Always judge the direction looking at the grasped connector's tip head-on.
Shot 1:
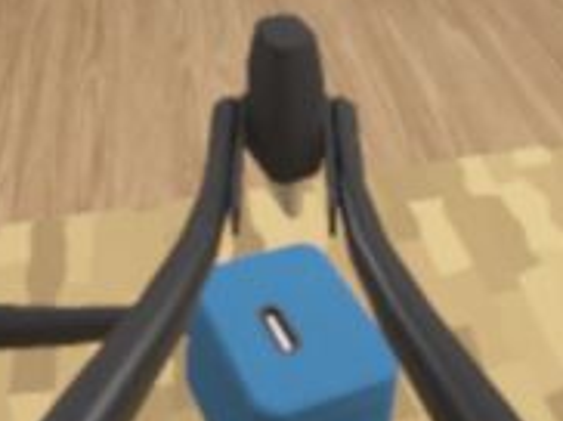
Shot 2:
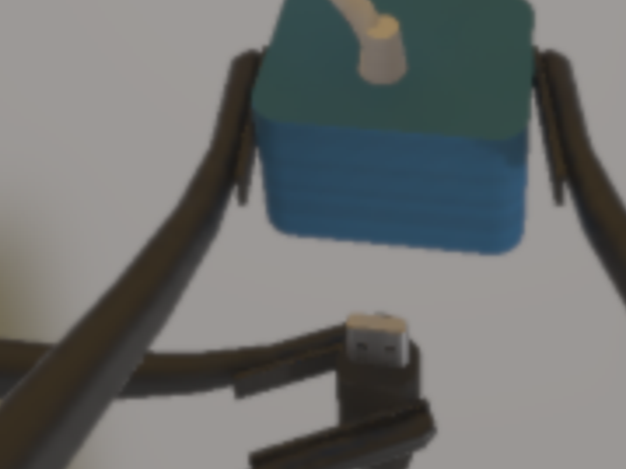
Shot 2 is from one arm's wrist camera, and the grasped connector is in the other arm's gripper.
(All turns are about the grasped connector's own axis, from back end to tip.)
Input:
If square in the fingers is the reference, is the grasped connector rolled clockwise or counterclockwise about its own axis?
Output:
Clockwise
